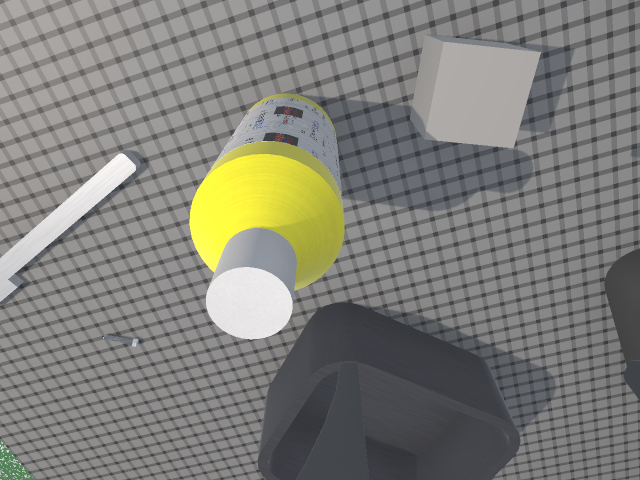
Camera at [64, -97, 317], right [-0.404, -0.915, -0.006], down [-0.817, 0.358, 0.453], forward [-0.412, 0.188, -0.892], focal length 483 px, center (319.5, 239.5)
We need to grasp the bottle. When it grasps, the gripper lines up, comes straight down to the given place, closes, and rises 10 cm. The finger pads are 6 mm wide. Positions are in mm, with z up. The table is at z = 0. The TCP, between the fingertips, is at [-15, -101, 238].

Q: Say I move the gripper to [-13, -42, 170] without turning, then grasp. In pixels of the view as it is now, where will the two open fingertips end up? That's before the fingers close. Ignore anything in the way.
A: [191, 285] and [349, 284]

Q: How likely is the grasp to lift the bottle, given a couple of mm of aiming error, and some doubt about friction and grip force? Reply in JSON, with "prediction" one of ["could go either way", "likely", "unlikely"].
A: {"prediction": "likely"}
